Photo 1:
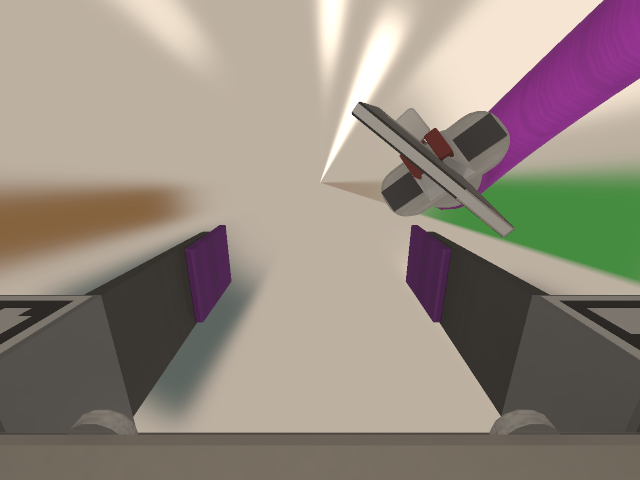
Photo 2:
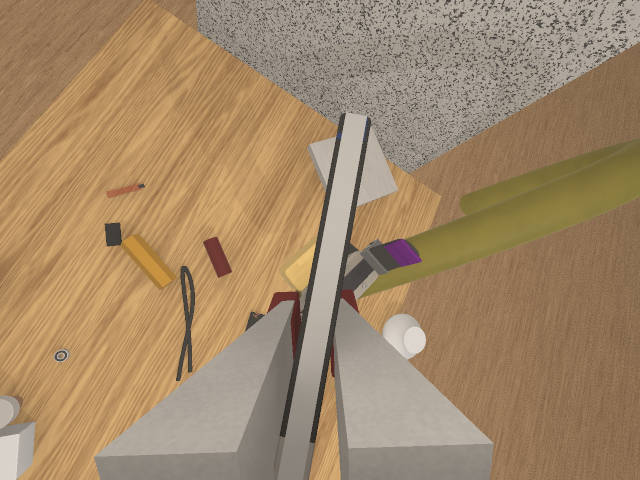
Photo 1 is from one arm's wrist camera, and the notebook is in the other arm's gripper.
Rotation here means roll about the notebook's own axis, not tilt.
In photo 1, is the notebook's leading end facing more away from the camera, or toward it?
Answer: toward

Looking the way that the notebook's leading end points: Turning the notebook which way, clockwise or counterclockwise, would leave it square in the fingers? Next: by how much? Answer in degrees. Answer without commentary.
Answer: counterclockwise, 13 deg
